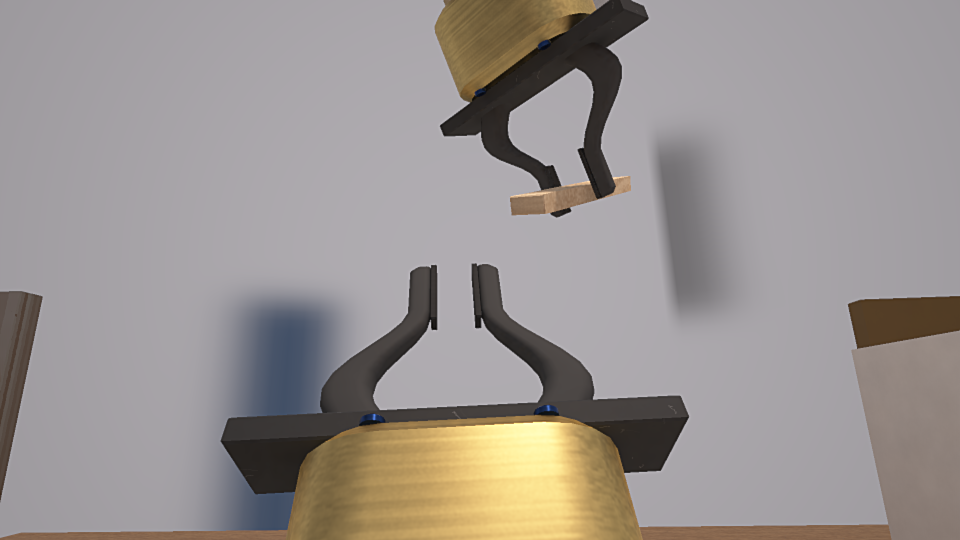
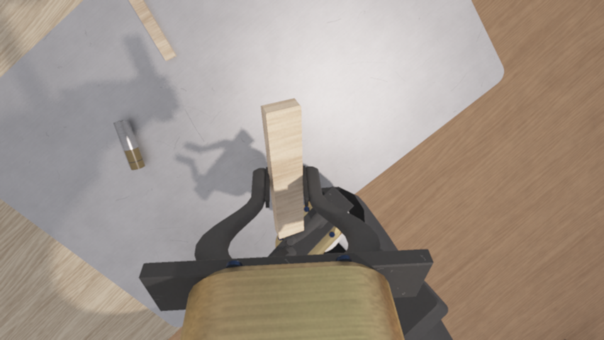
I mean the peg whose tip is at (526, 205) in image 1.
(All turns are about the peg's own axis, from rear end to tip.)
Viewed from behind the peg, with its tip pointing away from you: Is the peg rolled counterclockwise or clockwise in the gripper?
Counterclockwise
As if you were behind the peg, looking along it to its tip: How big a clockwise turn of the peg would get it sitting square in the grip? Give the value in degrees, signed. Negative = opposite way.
+19
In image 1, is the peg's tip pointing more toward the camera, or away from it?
Toward
